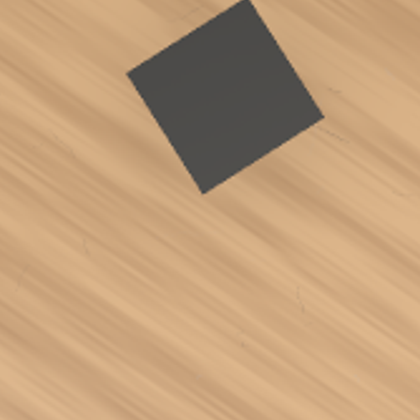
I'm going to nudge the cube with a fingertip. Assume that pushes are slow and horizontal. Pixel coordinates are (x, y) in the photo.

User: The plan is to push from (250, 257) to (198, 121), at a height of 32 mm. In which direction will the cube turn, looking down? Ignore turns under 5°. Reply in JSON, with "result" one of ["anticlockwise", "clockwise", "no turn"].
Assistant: {"result": "clockwise"}
